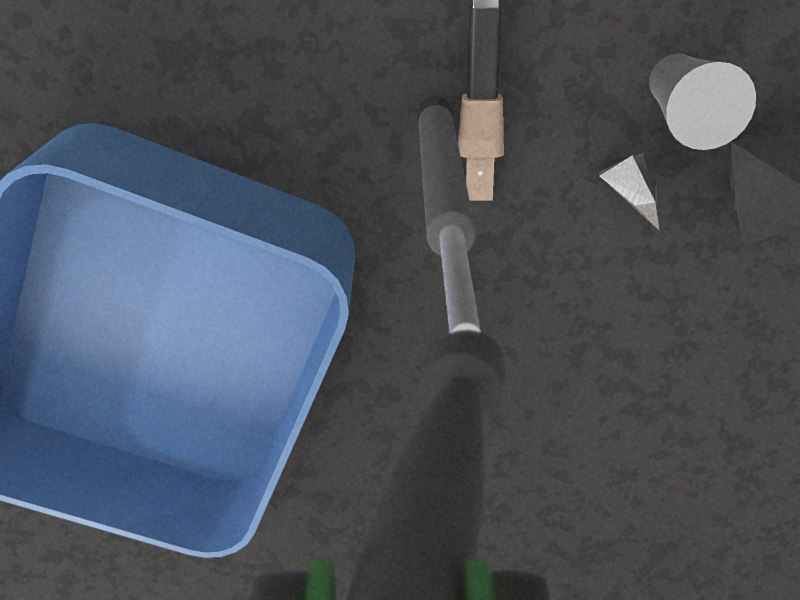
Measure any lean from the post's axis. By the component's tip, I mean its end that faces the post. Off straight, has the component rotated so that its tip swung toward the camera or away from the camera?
Away from the camera
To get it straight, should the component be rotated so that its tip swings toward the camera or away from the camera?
Toward the camera
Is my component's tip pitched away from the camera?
Yes.
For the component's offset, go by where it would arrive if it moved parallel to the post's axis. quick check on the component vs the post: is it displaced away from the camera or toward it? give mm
toward the camera, 1.8 mm
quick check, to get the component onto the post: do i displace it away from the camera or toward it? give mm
away from the camera, 1.8 mm
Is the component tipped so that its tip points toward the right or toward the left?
Its tip points toward the right.
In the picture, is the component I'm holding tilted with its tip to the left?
No
